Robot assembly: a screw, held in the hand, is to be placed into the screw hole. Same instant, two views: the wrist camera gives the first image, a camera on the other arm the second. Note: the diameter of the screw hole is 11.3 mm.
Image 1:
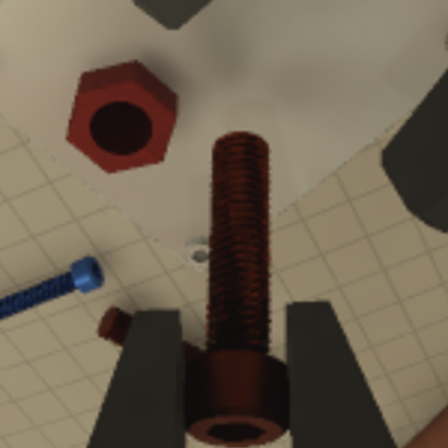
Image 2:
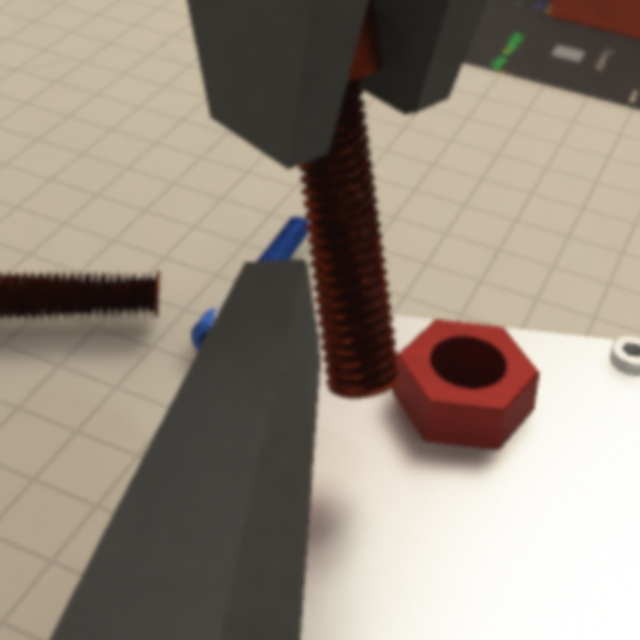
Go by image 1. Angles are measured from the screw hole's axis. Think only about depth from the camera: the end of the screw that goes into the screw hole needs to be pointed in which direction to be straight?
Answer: Away from the camera
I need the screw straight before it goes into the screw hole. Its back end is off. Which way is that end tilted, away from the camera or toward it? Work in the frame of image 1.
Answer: Away from the camera.
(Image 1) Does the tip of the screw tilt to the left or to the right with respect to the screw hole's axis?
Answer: right
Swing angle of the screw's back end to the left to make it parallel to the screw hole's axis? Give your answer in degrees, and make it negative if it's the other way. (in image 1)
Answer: -2
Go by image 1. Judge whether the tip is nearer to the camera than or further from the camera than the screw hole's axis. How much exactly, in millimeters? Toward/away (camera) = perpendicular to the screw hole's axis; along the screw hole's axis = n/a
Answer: nearer, 1.1 mm
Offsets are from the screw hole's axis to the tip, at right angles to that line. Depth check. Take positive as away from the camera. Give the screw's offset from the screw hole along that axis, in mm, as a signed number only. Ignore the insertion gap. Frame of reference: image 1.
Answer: -1.1
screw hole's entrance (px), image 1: (121, 128)
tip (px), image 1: (240, 147)
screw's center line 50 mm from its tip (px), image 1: (236, 425)
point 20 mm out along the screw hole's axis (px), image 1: (113, 194)
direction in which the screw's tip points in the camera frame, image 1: [0.07, -0.74, 0.67]
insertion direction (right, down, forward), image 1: [0.04, -0.45, 0.89]
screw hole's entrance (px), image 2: (468, 361)
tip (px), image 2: (364, 383)
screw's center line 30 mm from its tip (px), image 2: (334, 159)
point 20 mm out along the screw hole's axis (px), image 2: (483, 244)
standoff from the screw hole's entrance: 7.2 mm
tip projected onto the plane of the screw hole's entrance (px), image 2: (359, 427)
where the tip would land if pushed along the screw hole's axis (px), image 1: (239, 125)
